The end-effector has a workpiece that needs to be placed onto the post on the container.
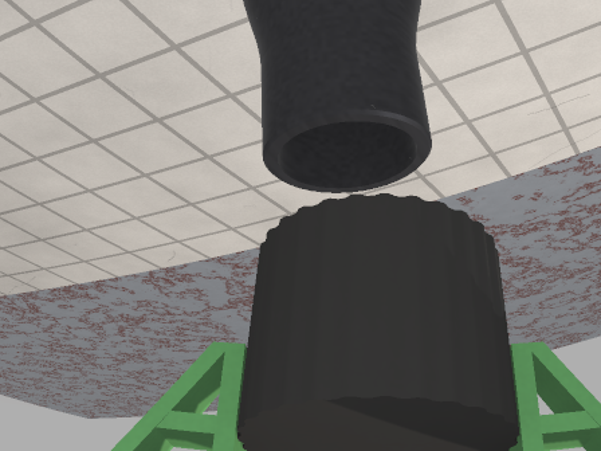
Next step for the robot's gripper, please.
Tilt the workpiece's rear end 6 deg right and 13 deg farther from the camera, pivoting on its leading end. Move the workpiece 3 mm left and 9 mm farther from the camera. Then push it straight on.
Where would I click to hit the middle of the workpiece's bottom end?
(378, 265)
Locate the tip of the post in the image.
(347, 157)
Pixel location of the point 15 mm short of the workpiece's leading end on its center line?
(378, 367)
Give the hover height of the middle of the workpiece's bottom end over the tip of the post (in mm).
22
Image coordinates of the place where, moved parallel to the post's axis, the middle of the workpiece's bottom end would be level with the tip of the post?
(362, 125)
